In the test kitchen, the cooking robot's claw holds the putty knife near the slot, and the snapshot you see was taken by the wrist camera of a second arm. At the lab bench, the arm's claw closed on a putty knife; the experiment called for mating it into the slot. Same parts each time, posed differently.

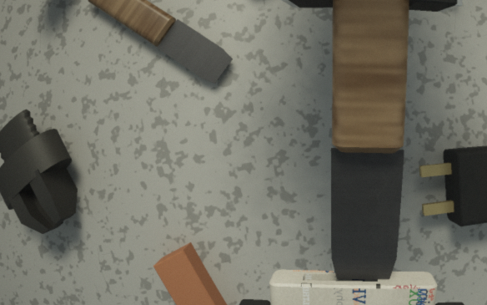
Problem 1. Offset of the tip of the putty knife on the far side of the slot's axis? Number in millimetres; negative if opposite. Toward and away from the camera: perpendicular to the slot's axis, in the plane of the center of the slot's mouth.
-1
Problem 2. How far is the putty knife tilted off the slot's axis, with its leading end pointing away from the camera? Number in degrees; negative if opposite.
10
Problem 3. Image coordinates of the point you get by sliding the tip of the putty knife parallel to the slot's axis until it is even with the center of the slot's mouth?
[363, 279]

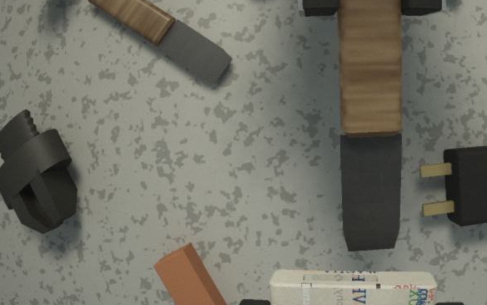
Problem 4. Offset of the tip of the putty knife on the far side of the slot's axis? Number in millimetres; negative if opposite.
19
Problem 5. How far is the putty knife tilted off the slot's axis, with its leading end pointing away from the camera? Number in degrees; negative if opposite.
9
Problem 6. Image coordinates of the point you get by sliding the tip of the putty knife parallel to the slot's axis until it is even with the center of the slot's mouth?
[371, 257]

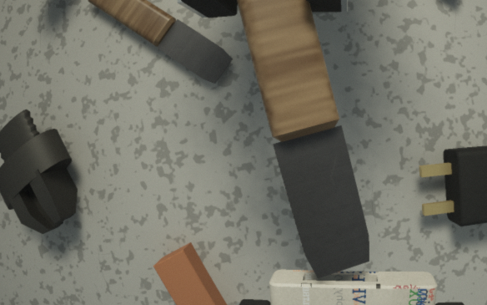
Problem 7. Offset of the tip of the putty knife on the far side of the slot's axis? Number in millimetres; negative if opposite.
-5
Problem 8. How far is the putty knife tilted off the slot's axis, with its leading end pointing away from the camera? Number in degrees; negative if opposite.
0
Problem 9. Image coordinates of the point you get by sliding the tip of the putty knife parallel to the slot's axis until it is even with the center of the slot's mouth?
[343, 283]

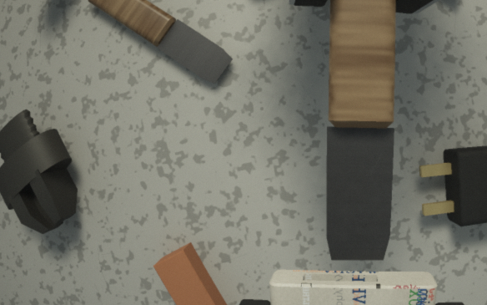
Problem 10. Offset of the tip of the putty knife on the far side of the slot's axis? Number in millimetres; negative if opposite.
2
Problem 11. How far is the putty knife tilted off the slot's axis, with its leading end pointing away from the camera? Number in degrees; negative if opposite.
0
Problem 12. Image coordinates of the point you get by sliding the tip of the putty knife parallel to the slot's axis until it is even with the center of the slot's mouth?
[357, 275]

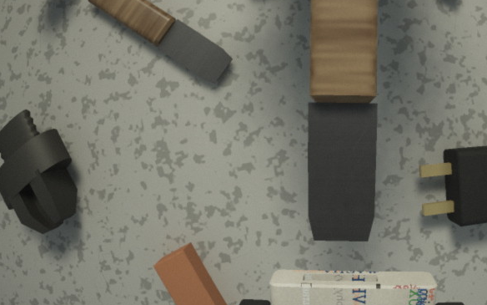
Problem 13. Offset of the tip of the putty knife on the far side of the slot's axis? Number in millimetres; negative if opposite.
0
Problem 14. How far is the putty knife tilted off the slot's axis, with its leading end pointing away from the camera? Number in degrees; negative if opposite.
0
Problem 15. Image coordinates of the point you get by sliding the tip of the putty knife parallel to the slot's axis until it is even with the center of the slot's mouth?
[340, 277]

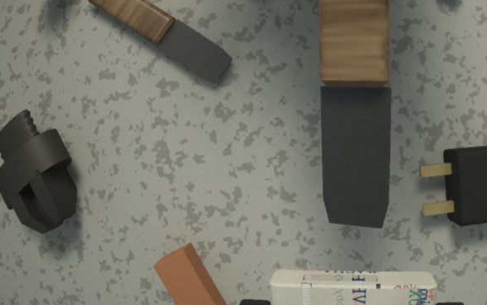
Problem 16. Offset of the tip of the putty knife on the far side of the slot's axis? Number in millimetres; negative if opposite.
1
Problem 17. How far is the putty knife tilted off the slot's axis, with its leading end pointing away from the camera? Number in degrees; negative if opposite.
7
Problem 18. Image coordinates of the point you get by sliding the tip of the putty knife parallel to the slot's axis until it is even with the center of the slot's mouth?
[354, 277]
